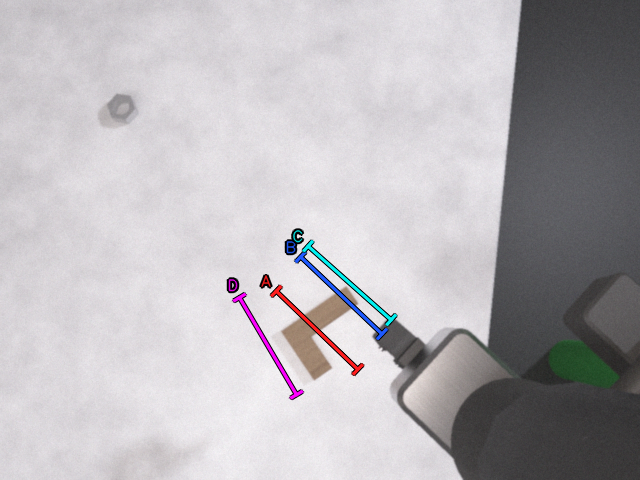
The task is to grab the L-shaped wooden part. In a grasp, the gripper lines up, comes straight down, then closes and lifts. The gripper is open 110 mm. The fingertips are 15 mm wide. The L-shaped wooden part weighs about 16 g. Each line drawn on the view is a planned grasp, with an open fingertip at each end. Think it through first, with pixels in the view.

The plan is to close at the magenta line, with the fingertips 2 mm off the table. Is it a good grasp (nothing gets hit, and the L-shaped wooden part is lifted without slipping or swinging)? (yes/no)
Open fingertips: (239, 297) and (296, 394)
Way in: clear.
Between the pads: nothing. They close 11 mm to the side of it.
Answer: no
